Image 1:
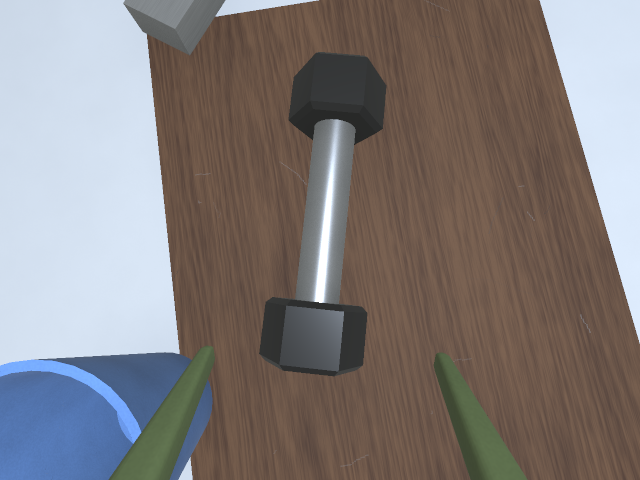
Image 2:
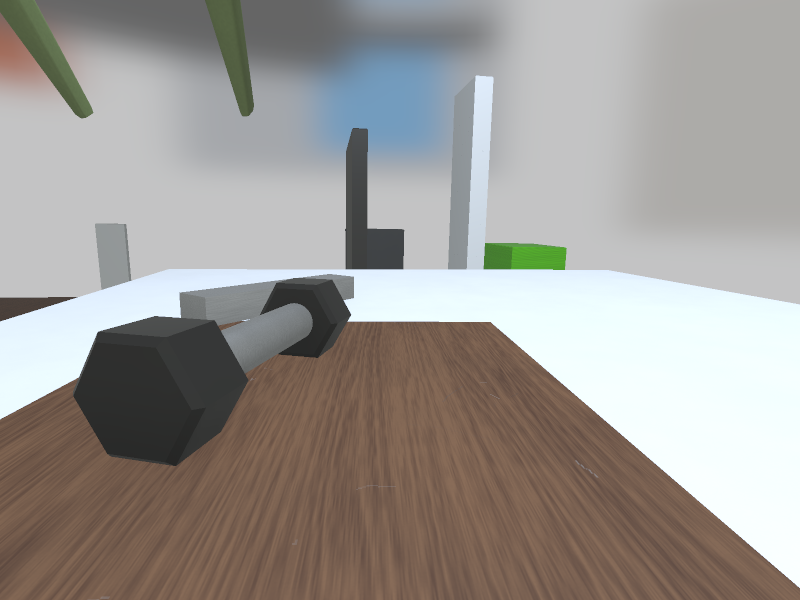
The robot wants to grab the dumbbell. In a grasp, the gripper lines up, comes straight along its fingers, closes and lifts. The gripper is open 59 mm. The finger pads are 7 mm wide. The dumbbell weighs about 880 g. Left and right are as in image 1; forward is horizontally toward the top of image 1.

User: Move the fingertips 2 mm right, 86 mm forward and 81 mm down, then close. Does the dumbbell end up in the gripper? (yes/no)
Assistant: no

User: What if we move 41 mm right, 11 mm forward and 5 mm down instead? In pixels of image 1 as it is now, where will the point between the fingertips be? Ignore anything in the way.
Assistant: (467, 314)

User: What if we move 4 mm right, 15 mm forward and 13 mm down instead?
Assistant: (337, 299)

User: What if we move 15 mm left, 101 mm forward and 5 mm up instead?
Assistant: (272, 7)

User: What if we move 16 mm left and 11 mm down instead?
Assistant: (270, 350)

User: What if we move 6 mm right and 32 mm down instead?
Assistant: (341, 342)

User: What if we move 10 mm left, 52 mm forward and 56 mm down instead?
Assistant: (300, 213)

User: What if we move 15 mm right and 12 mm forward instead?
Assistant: (378, 311)
